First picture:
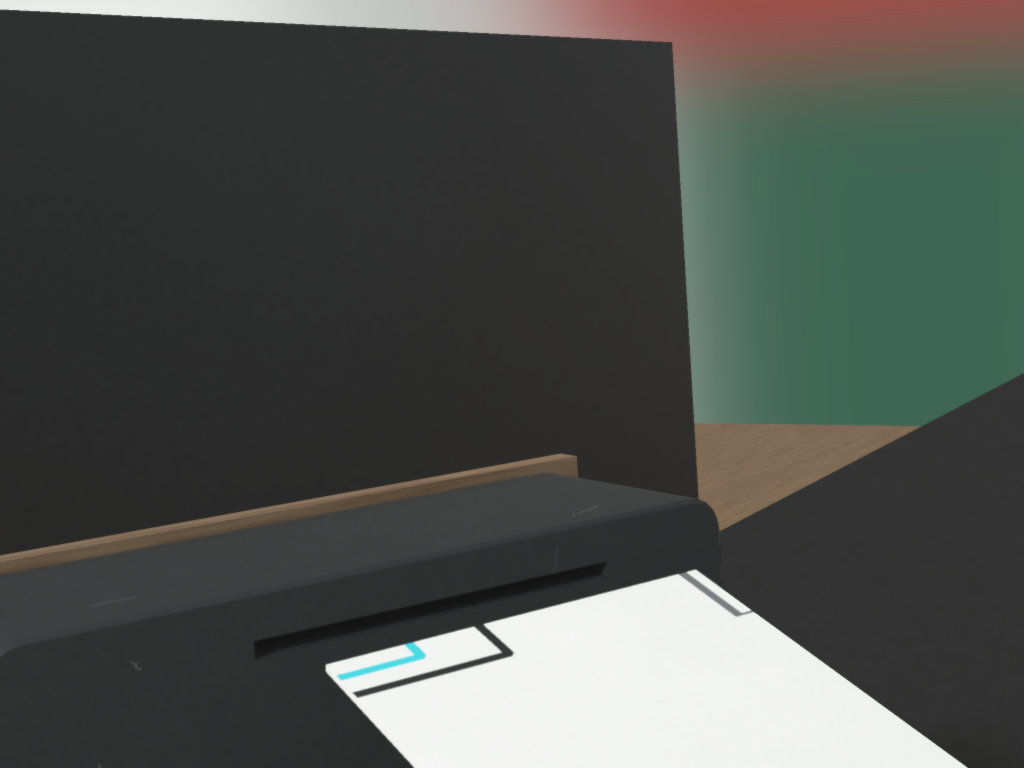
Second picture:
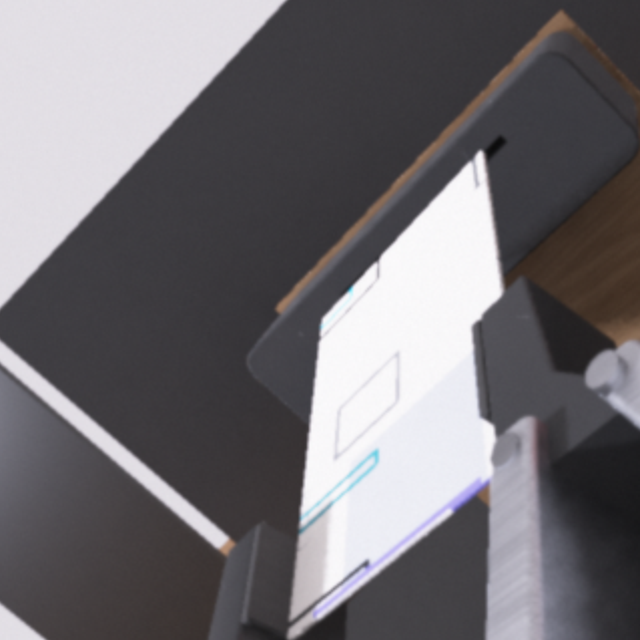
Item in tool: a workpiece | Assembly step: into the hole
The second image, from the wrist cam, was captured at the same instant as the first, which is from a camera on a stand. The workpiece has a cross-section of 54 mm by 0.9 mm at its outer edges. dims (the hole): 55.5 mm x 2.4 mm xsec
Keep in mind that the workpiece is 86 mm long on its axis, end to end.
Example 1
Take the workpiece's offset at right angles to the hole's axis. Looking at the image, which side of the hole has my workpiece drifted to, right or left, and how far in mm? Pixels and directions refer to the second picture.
Left, 1.3 mm
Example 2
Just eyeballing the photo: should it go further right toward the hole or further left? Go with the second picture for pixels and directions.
It should go further right.
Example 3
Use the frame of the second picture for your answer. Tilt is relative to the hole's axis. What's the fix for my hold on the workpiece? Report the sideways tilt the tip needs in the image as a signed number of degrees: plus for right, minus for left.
11°
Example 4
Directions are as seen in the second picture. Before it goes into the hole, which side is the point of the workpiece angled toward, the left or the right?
It's angled toward the left.
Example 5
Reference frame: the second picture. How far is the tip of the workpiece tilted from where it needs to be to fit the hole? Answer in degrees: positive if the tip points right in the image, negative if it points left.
-11°
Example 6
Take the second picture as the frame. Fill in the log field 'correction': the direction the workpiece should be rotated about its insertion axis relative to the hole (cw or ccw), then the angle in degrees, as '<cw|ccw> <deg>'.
cw 2
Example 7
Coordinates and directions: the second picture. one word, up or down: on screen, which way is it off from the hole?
up
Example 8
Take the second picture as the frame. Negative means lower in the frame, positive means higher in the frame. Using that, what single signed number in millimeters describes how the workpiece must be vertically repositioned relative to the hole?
-1.3 mm
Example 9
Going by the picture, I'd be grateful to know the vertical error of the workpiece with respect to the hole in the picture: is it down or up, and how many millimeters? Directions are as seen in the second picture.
Up, 1.3 mm
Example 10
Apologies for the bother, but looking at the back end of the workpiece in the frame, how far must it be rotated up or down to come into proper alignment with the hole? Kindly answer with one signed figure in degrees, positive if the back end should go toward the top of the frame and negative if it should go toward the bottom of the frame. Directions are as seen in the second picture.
+13°
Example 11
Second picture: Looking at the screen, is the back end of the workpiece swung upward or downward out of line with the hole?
downward
